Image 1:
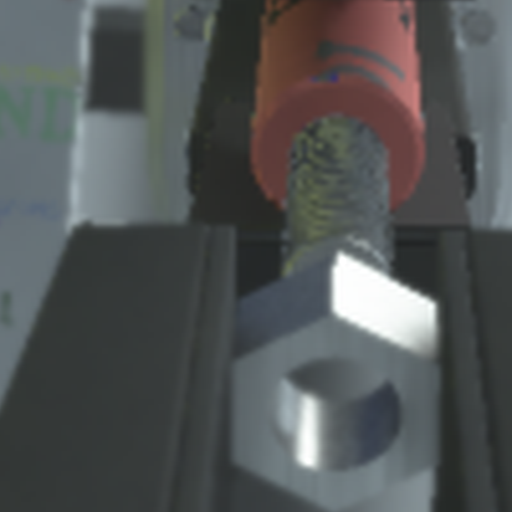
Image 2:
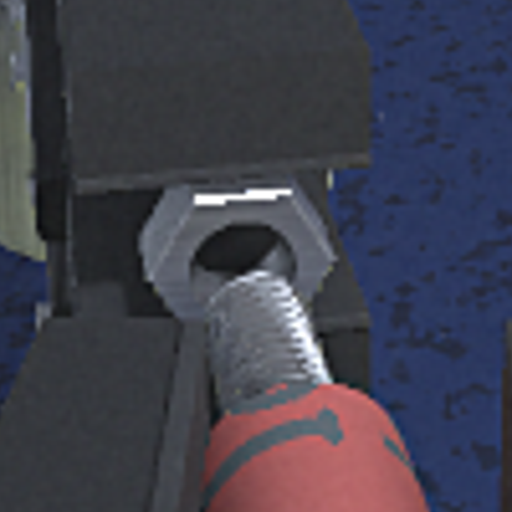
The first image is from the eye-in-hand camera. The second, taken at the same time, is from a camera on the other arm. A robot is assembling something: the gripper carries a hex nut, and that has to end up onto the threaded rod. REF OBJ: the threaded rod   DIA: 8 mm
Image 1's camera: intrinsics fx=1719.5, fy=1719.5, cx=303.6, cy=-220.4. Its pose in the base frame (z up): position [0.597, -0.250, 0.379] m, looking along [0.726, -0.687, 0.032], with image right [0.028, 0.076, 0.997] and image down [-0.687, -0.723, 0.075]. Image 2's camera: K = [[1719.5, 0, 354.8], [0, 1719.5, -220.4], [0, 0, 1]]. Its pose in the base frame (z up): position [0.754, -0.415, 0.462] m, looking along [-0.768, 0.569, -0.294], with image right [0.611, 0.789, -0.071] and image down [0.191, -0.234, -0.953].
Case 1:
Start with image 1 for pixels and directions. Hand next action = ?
It's lined up and straight, so guide it straight on.
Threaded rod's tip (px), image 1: (336, 288)
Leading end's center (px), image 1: (335, 347)
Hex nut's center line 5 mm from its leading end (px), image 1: (335, 396)
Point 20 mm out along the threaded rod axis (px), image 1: (334, 485)
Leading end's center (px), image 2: (242, 271)
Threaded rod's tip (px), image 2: (255, 318)
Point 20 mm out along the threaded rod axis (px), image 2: (221, 190)
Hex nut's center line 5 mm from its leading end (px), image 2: (234, 238)
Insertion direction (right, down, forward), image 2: [0.20, 0.24, -0.95]
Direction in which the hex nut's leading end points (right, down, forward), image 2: [0.20, 0.24, -0.95]
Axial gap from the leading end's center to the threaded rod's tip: 7 mm
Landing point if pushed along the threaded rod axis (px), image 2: (255, 318)
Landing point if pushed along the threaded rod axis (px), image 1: (336, 288)
